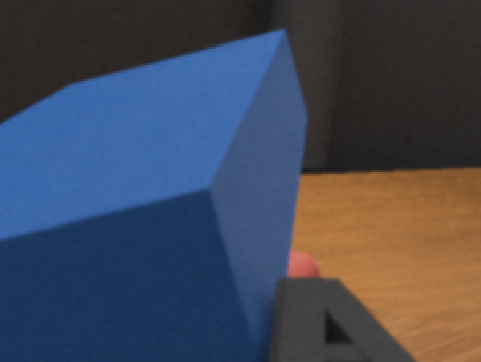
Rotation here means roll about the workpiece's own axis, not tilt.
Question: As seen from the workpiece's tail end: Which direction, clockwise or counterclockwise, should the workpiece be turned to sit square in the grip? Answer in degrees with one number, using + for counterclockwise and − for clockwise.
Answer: -14
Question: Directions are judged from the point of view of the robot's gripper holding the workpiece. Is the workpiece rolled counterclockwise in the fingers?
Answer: yes
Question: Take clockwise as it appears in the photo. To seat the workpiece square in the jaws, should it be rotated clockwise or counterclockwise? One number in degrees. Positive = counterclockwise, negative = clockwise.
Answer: -14
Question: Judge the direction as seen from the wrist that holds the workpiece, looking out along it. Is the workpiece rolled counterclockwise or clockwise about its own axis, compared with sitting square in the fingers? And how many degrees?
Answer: counterclockwise, 14°
